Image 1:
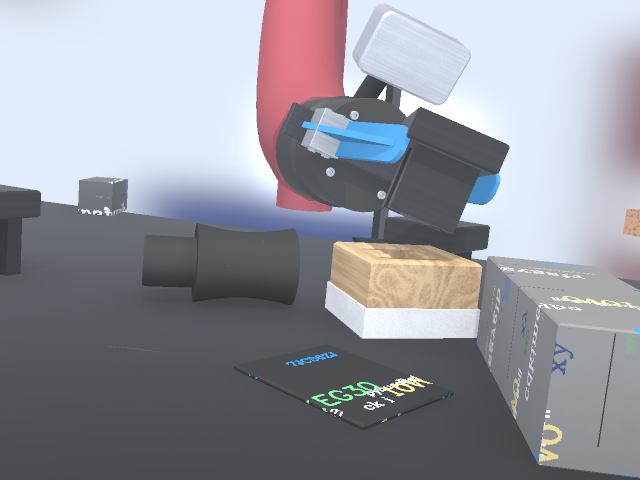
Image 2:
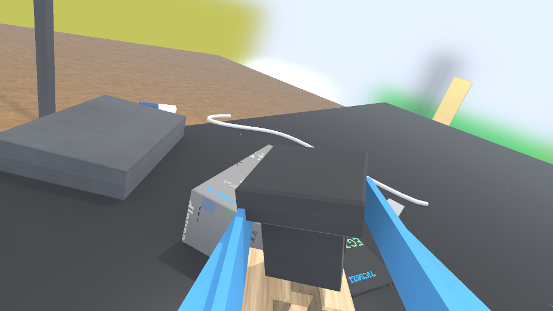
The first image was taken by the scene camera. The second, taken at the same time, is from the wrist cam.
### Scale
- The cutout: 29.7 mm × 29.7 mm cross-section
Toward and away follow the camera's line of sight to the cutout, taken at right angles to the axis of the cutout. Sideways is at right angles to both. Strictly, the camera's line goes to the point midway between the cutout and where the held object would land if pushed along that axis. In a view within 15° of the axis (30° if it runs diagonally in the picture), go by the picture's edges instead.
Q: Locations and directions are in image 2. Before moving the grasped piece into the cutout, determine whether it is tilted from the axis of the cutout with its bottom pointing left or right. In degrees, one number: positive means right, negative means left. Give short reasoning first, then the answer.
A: Bottom at (309, 256)
30 mm back along its center line: (309, 196)
If it were straight, that would be at (333, 199)
The difference has a component of 23.4 px left
At about 2.63 px/mm, that's 23.4 / 2.63 = 8.9 mm
Its top leans asin(8.9 / 30) = 17° that way, so its bottom points right
So: +17
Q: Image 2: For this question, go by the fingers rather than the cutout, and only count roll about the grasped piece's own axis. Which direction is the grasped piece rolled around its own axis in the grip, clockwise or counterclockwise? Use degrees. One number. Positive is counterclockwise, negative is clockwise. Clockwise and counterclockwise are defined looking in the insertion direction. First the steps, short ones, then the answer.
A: Across its bottom, its midline runs from (276, 250) to (344, 263)
Square in the fingers, that would run from (274, 258) to (343, 255)
So it's rolled about 17° clockwise
So: -17
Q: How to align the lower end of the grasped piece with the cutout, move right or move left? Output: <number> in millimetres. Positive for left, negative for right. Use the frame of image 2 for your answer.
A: -5.0
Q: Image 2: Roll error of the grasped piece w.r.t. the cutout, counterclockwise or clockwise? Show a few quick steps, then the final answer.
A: Across its bottom, its midline runs from (276, 250) to (344, 263)
Matched to the cutout, that would run from (274, 258) to (343, 255)
So it's rolled about 17° clockwise
So: clockwise
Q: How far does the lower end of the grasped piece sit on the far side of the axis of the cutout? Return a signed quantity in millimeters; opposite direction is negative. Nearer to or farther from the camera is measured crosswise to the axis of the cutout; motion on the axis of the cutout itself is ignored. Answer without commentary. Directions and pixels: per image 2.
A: +2.1
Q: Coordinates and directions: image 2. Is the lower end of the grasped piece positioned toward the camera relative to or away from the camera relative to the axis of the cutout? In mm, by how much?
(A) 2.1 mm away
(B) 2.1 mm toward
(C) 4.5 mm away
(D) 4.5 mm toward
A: A
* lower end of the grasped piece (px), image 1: (415, 219)
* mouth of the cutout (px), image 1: (400, 252)
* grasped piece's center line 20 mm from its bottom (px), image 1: (433, 178)
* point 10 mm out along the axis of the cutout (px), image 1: (402, 231)
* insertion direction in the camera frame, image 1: [-0.09, 0.99, 0.13]
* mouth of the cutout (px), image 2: (306, 292)
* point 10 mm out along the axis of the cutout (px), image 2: (314, 275)
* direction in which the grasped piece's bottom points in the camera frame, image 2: [0.05, 0.92, 0.39]
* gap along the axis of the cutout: 15.9 mm
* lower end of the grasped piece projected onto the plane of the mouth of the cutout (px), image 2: (297, 283)
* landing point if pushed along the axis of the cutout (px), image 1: (411, 254)
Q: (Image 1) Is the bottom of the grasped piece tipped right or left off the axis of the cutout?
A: left
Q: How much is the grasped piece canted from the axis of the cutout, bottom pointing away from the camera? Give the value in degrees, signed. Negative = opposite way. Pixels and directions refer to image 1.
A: -8
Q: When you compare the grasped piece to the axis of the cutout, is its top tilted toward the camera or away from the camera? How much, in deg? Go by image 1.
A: 8° away
